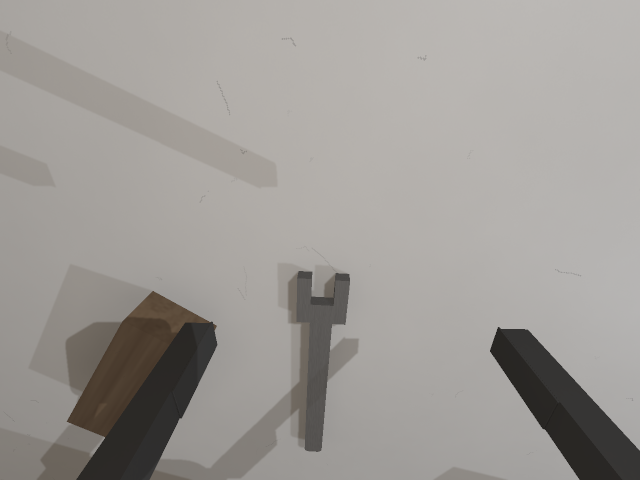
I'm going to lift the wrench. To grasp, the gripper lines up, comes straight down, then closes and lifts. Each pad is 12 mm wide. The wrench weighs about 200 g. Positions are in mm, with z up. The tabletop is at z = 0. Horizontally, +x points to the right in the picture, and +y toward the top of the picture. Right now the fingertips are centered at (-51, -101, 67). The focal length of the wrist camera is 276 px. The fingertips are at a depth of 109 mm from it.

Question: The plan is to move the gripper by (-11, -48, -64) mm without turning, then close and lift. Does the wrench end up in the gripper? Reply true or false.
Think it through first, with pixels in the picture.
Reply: Open fingertips: (244, 319) and (406, 322)
Their height above the table: 3 mm
Way in: clear.
The fingers overlap it by 5 mm from their tips.
Width at the pads: 31 mm
Once gripped, the pads press on it head-on.
Weight: about 200 g
Center of mass: (318, 368), 45 mm horizontally from the middle of where it's gripped
The pads can hold that.
Answer: true

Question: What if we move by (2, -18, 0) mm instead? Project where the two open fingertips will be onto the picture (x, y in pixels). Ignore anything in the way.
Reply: (225, 366) and (485, 373)

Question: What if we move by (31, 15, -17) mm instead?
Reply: (295, 279) and (555, 283)

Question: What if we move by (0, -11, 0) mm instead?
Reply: (219, 353) and (486, 359)

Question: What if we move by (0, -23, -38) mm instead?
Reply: (246, 316) and (444, 320)

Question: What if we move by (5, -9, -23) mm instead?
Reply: (244, 313) and (472, 317)

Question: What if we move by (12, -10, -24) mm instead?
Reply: (260, 314) and (486, 318)
